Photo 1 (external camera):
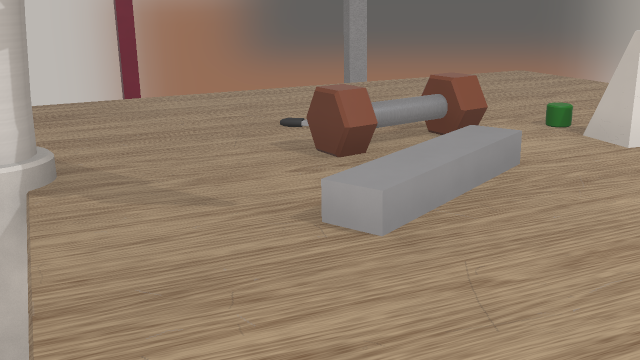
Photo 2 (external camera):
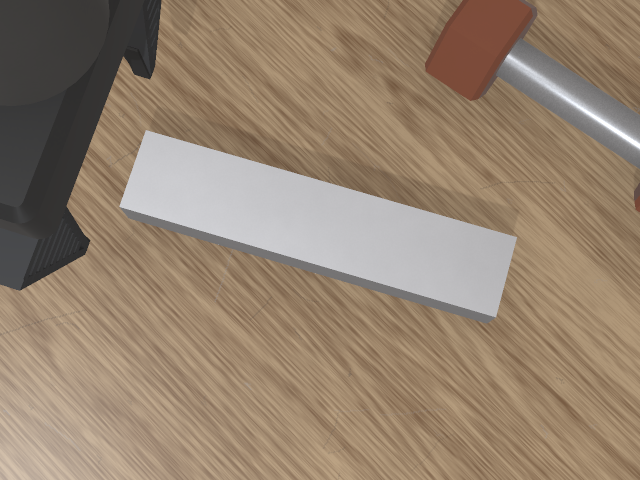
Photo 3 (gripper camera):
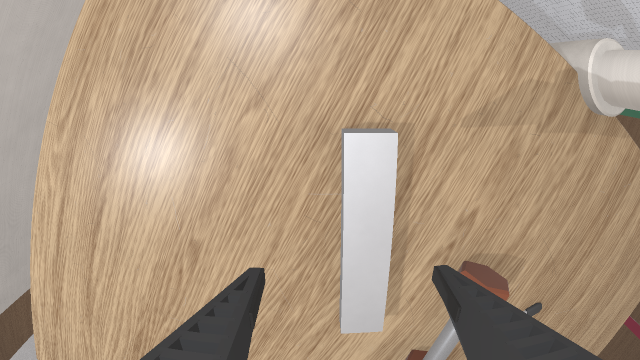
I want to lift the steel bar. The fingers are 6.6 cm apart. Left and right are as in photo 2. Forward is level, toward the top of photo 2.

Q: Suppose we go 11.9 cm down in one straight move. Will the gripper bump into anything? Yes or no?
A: No
